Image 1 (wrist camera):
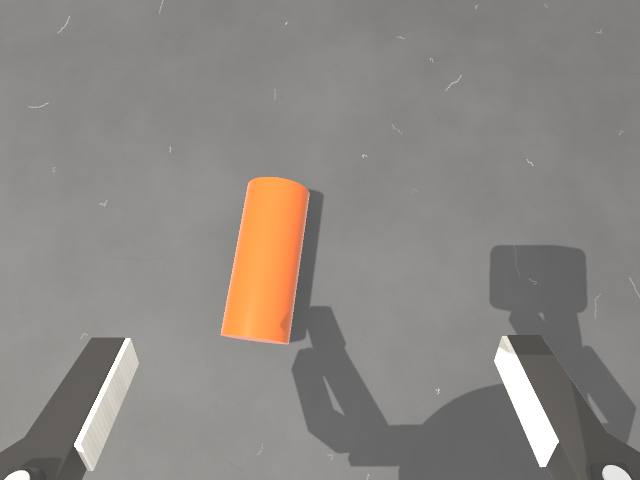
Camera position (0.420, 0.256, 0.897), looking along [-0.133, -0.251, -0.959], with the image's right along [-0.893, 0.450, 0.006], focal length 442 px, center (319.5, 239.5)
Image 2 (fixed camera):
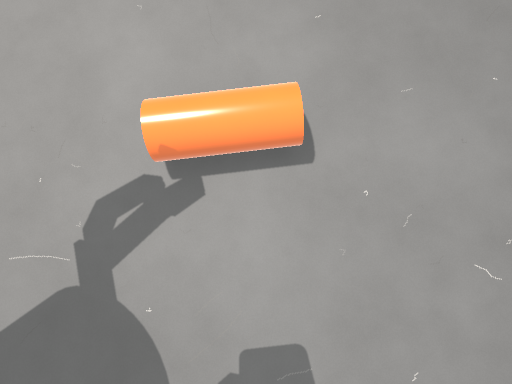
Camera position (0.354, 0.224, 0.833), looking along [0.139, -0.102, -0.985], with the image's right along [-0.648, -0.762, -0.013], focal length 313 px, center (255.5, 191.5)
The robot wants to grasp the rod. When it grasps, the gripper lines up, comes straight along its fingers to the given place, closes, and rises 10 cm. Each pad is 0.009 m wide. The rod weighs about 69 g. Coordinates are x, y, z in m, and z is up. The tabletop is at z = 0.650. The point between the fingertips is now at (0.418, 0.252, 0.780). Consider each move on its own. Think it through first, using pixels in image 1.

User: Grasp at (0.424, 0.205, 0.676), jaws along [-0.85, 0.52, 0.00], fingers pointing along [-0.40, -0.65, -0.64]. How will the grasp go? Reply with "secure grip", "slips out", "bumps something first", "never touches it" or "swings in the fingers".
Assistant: Open fingertips: (174, 273) and (356, 288)
Their height above the table: 0.026 m
Way in: clear.
The fingers overlap it by 0.020 m from their tips.
Width at the pads: 0.032 m
Once gripped, the pads press on it about 15° from head-on.
Weight: about 69 g
Center of mass: (267, 261)
The pads can hold that.
Answer: secure grip

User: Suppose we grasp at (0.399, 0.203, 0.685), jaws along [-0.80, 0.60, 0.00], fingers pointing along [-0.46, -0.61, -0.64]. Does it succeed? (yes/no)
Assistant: Open fingertips: (215, 234) and (400, 266)
Their height above the table: 0.035 m
Way in: clear.
The fingers overlap it by 0.005 m from their tips.
They only catch its edge, so the first finger pushes it aside.
Answer: no
